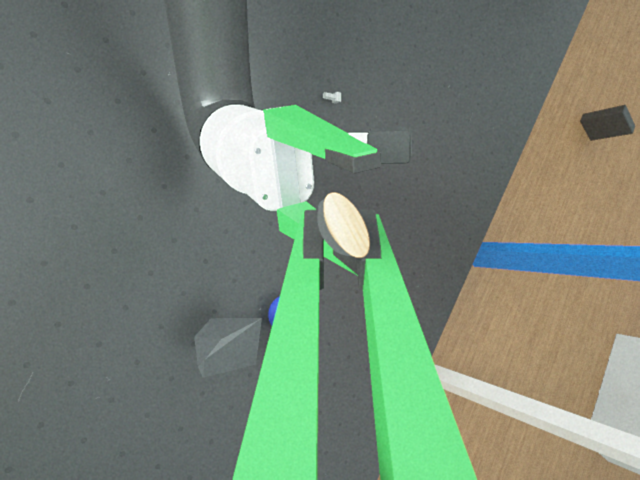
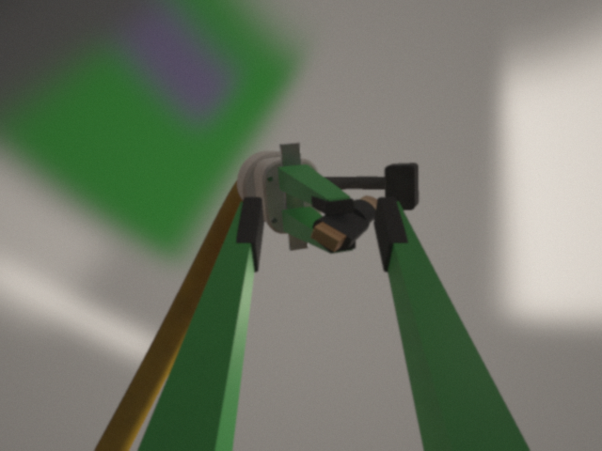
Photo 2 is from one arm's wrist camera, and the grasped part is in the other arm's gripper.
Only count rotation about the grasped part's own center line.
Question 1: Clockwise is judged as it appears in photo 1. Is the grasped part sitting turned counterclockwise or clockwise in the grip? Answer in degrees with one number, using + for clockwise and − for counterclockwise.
-29
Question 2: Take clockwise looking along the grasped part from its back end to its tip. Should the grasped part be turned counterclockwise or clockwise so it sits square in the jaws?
Clockwise
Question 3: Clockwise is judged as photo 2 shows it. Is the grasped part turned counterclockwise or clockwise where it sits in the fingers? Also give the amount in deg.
Clockwise, 29°
